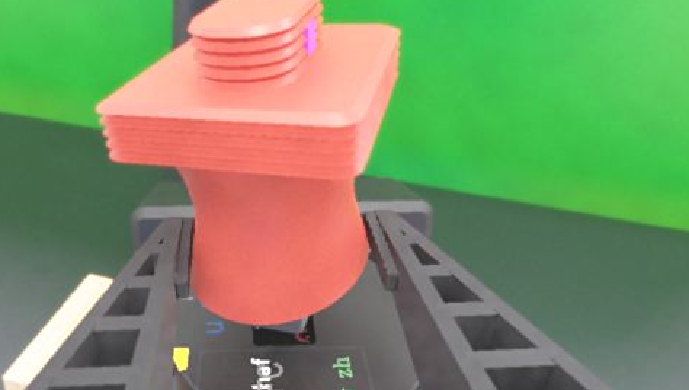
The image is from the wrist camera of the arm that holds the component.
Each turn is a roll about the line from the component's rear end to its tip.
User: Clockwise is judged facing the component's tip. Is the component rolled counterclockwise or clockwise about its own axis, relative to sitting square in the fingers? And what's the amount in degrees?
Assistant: Counterclockwise, 21°

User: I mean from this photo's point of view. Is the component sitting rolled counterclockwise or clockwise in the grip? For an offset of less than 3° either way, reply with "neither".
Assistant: Clockwise

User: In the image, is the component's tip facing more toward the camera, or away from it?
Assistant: Away

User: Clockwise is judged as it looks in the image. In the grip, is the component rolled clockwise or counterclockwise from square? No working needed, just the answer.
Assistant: Clockwise

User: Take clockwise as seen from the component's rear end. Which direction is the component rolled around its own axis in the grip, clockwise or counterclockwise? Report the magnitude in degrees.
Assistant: Clockwise, 21°
